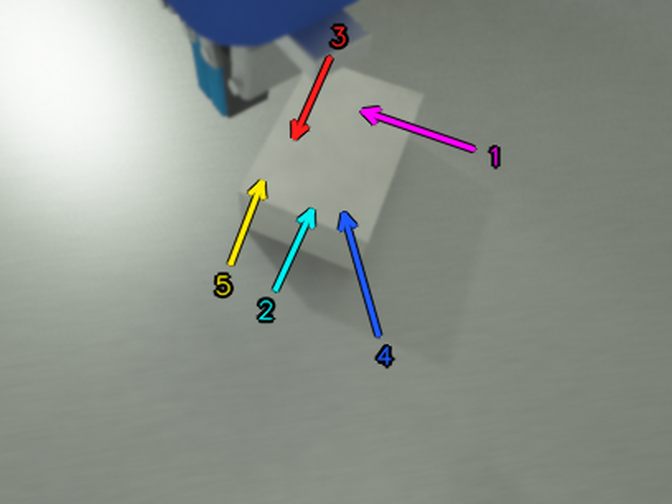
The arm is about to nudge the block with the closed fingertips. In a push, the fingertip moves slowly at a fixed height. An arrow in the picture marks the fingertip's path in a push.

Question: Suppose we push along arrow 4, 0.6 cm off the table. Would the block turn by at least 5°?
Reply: No
